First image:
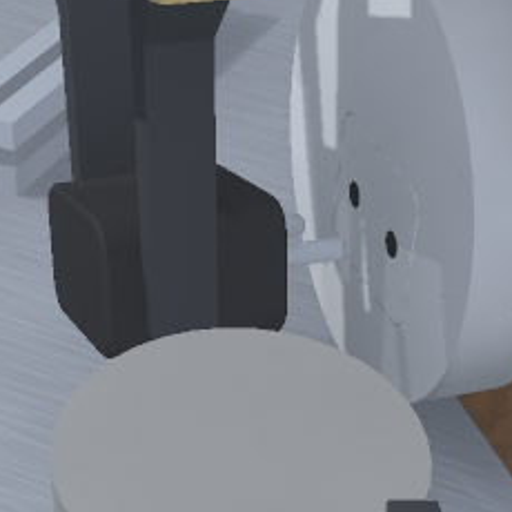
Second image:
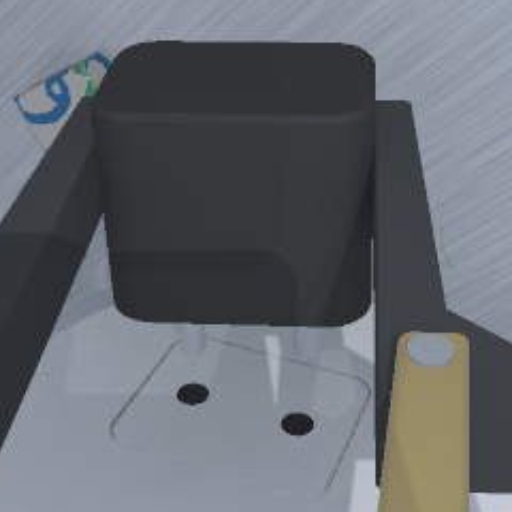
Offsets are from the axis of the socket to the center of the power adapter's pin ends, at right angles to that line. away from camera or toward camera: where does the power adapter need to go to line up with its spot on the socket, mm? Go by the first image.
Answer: toward camera, 1.3 mm

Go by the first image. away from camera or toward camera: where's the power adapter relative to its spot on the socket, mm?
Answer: away from camera, 1.3 mm

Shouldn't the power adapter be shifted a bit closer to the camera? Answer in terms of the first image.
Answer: Yes

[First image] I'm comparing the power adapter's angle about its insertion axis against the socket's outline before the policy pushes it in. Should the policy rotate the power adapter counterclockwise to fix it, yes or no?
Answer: No.

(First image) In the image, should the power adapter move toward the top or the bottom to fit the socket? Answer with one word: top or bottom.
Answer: top

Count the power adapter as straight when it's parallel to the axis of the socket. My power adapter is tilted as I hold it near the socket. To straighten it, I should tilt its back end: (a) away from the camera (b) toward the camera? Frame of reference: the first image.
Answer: a
